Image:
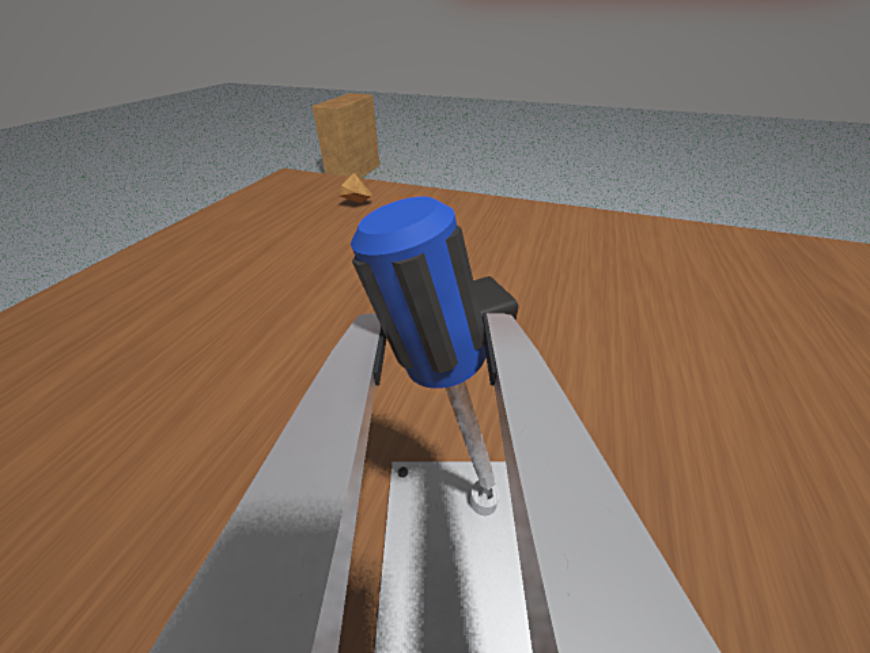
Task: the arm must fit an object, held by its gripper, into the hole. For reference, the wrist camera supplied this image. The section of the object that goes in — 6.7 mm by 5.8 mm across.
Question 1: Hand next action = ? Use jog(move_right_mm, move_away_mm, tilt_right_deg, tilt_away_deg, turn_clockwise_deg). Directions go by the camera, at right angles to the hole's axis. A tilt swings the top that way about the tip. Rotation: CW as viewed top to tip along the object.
jog(0.0, -0.7, 15, 1, 0)
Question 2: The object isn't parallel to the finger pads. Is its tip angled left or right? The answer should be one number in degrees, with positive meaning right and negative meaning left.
14.9
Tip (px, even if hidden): [487, 482]
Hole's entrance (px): [485, 492]
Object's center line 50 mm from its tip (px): [461, 404]
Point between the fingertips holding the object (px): [434, 319]
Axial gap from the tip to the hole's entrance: 8.1 mm
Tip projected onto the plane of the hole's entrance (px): [486, 490]
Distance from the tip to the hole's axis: 0.7 mm
